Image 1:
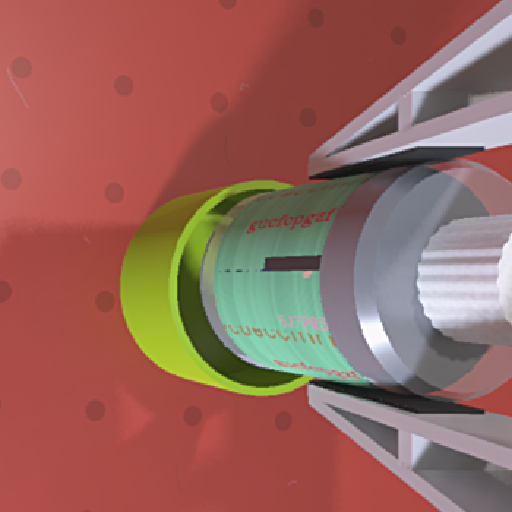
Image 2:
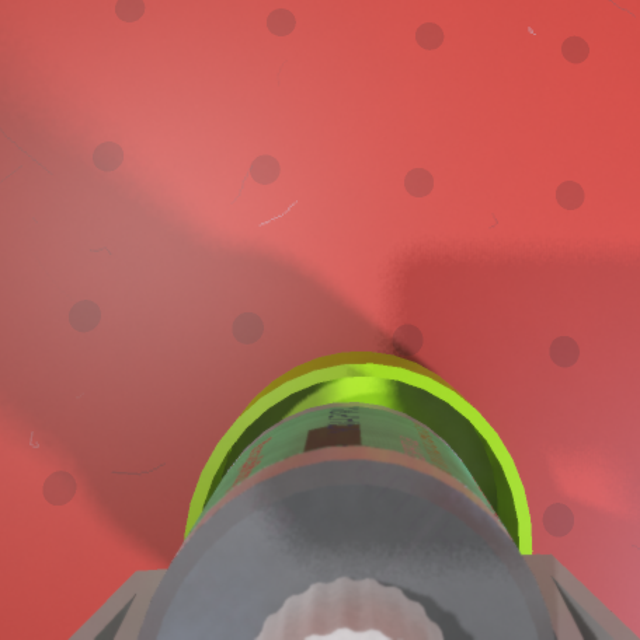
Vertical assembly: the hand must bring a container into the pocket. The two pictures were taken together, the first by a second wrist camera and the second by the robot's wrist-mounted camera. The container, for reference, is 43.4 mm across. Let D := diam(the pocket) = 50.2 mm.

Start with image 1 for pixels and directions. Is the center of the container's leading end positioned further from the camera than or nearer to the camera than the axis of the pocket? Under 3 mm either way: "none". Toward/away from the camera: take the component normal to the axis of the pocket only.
none
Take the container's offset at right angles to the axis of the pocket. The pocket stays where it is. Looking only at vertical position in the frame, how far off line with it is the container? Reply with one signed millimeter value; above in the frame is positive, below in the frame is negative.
+2.1 mm
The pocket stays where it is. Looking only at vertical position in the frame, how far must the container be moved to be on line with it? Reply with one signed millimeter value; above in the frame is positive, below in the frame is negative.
-2.1 mm
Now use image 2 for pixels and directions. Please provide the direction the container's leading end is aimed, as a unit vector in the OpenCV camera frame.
[-0.06, 0.18, 0.98]
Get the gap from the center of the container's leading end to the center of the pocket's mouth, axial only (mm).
2.1
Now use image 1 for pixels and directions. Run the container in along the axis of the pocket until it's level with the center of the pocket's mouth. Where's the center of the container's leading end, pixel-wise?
[266, 279]
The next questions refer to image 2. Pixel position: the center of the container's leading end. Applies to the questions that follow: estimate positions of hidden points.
[347, 547]
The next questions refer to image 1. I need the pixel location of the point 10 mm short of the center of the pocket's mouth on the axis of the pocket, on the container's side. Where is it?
[298, 288]
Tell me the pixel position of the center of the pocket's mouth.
[265, 288]
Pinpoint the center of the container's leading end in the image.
[272, 279]
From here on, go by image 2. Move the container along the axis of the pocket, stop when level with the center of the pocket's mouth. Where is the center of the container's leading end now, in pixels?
[347, 543]
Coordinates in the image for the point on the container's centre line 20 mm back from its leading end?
[347, 599]
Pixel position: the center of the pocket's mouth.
[360, 543]
